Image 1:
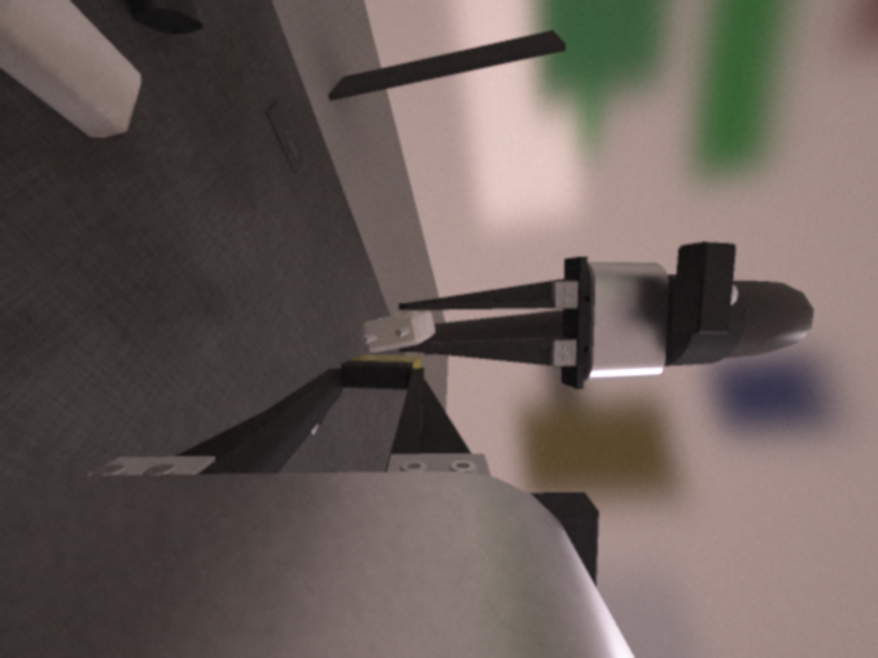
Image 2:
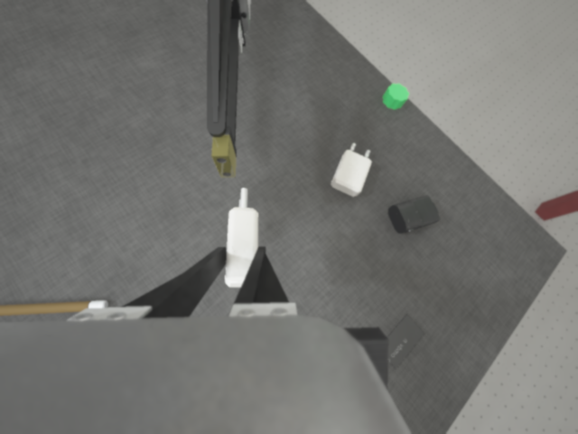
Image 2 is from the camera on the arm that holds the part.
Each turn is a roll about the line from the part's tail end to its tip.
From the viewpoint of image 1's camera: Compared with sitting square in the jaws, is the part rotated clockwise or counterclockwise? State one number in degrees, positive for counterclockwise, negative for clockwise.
+12
